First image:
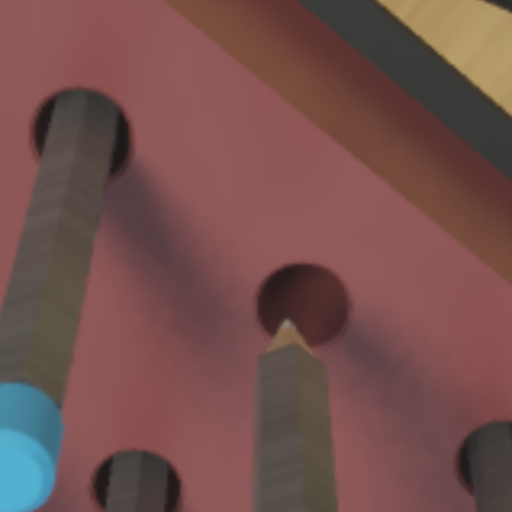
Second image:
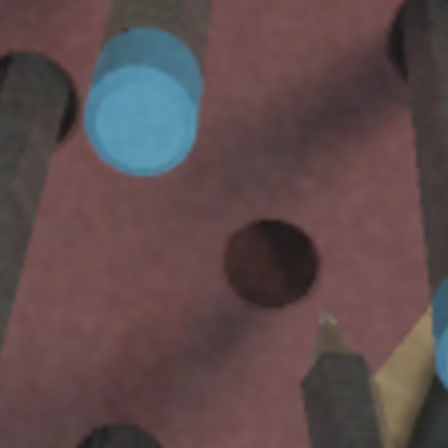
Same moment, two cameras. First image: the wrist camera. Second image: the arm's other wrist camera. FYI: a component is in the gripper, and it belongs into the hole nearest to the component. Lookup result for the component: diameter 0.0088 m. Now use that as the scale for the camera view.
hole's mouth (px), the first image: (302, 308)
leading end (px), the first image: (287, 323)
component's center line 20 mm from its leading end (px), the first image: (289, 390)
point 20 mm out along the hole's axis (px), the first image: (302, 382)
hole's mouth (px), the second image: (270, 266)
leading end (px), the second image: (325, 315)
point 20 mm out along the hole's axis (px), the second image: (267, 339)
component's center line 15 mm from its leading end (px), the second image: (338, 376)
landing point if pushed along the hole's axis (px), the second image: (325, 248)
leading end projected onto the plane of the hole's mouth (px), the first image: (287, 258)
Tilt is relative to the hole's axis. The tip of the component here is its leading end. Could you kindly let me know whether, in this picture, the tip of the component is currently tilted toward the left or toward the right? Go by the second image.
The tip is tilted toward the left.
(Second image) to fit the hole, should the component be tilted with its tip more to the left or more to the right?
right
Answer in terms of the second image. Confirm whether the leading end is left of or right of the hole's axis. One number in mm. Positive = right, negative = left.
6.7
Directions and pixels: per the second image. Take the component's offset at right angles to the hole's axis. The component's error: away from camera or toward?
Toward the camera.
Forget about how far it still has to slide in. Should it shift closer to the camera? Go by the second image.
No
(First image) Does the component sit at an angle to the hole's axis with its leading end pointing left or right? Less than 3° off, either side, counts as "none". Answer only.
none
